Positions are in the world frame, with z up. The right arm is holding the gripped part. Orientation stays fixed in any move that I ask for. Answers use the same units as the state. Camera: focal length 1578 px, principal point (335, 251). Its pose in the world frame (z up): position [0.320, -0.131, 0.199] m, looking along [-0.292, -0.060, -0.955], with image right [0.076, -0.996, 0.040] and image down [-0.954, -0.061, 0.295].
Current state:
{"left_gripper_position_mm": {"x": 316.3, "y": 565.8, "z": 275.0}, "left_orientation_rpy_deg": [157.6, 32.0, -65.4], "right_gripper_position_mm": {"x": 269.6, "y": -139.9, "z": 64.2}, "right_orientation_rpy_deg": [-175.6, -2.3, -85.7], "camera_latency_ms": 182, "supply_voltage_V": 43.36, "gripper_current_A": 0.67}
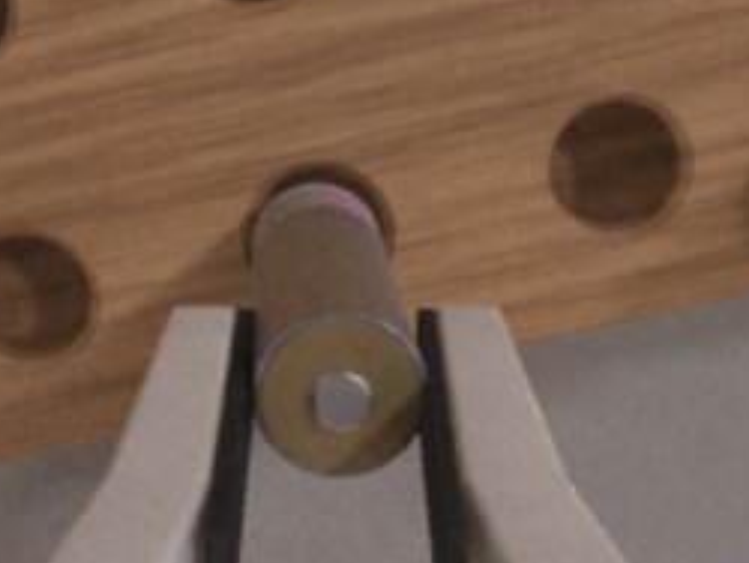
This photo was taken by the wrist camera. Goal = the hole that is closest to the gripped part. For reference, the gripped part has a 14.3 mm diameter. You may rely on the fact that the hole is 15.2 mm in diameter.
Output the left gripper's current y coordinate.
565.8 mm

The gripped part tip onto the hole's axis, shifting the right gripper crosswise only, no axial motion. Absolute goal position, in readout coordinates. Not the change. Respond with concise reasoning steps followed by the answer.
Now at {"x": 269.6, "y": -139.9, "z": 64.2}
Move by {"x": 0.6, "y": -0.3, "z": 0.0}
x: 269.6 + 0.6 = 270.2
y: -139.9 - 0.3 = -140.2
z: 64.2 + 0.0 = 64.2
Final answer: {"x": 270.2, "y": -140.2, "z": 64.2}

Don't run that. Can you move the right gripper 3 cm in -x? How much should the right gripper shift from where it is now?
{"x": -30.0, "y": 0.0, "z": 0.0}
